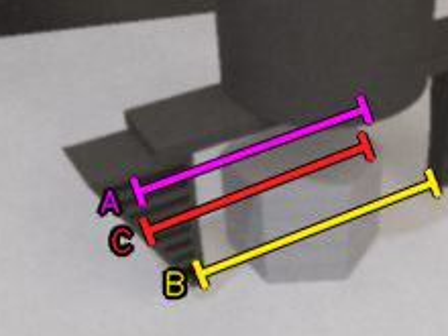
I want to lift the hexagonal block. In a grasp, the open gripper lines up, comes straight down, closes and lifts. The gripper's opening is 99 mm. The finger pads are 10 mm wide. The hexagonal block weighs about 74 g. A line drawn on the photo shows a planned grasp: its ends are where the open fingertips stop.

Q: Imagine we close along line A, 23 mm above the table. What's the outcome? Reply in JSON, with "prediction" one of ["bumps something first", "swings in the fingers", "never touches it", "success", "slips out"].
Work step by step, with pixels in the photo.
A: Open fingertips: (138, 192) and (364, 109)
Way in: clear.
The fingers overlap it by 16 mm from their tips.
They meet a corner or a slope.
That's too steep for friction to hold.
Answer: {"prediction": "slips out"}
